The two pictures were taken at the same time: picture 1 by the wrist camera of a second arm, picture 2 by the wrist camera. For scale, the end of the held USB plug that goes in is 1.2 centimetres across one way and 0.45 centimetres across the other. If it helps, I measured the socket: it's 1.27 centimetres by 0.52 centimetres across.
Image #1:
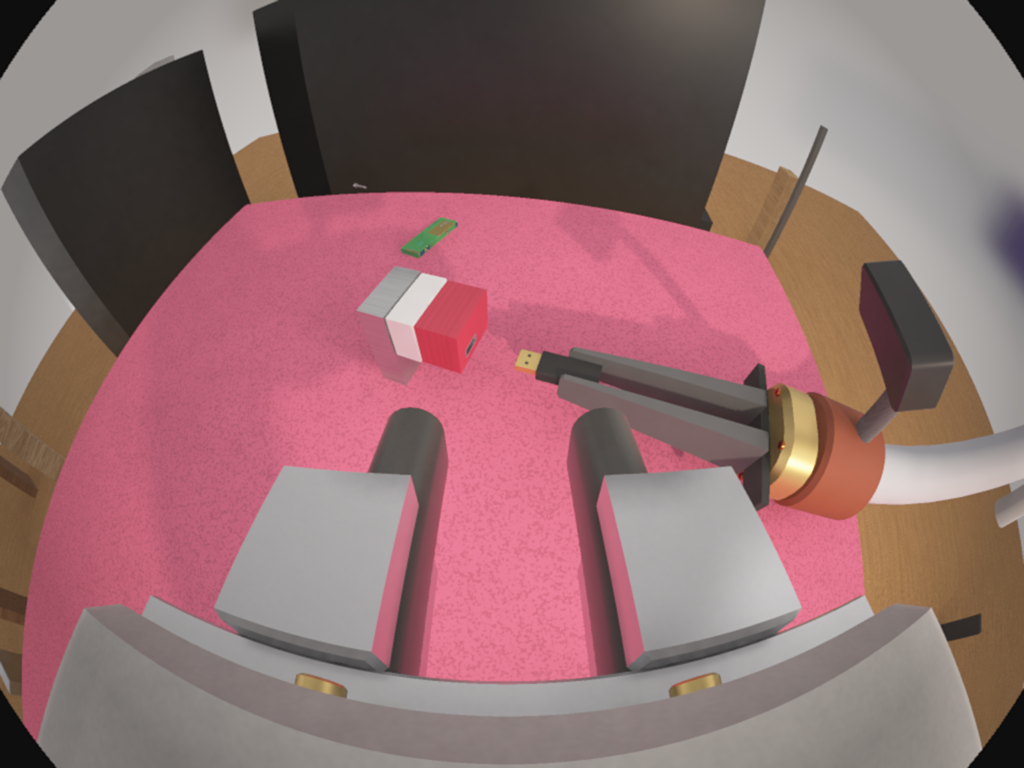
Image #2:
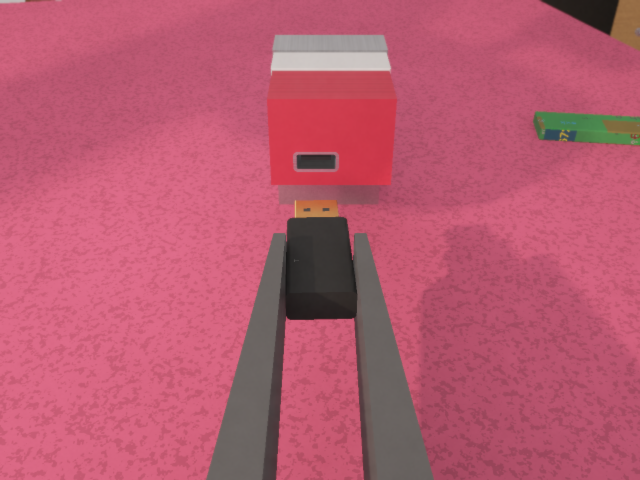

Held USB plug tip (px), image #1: (517, 359)
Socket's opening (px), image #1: (471, 345)
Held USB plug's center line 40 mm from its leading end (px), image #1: (589, 377)
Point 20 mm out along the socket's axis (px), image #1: (504, 355)
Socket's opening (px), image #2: (316, 161)
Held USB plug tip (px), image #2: (315, 206)
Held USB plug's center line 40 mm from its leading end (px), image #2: (320, 291)
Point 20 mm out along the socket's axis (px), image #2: (315, 193)
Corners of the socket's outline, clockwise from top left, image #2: (296, 154), (335, 154), (335, 169), (296, 169)
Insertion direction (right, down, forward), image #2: [0.00, -0.56, 0.83]
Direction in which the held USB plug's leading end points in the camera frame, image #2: [-0.03, -0.54, 0.84]
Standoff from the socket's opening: 27.9 mm
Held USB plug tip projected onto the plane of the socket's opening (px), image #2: (316, 161)
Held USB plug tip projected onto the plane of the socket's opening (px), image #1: (471, 345)
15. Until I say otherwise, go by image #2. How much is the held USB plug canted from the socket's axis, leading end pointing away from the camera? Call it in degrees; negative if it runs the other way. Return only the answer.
2
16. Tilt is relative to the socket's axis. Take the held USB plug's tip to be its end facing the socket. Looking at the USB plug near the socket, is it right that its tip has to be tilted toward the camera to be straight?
Yes
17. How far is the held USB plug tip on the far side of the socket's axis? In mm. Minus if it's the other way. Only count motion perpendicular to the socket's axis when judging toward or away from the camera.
-0.1
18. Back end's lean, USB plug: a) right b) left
a
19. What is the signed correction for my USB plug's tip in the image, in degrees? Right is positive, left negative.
2°
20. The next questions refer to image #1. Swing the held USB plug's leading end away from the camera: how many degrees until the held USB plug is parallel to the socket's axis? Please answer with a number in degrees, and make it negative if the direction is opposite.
0
